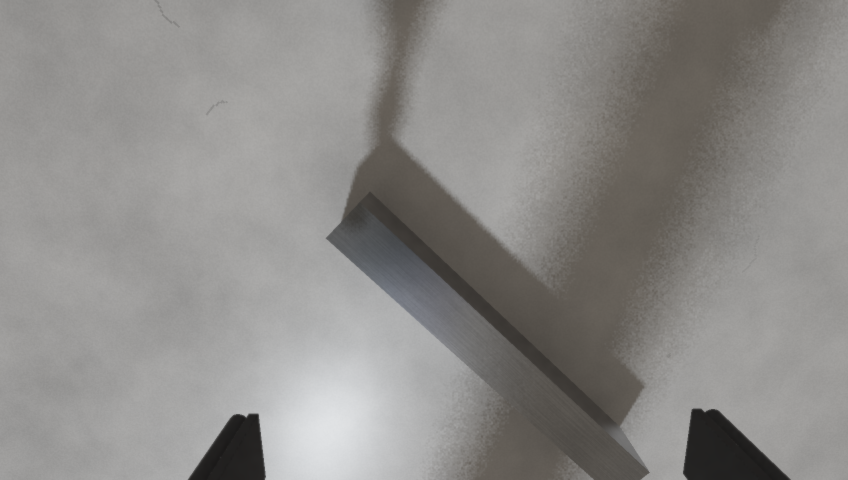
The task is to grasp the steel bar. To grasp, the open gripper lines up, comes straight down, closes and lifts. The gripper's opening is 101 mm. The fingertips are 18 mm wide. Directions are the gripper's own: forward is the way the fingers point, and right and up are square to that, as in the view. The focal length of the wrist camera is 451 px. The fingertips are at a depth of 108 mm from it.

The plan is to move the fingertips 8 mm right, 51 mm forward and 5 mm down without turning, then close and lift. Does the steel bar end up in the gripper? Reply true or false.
false

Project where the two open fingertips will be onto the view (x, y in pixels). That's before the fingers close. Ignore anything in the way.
[338, 360] and [627, 356]

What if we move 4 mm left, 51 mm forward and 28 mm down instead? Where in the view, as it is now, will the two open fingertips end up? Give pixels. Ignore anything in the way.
[309, 416] and [586, 413]
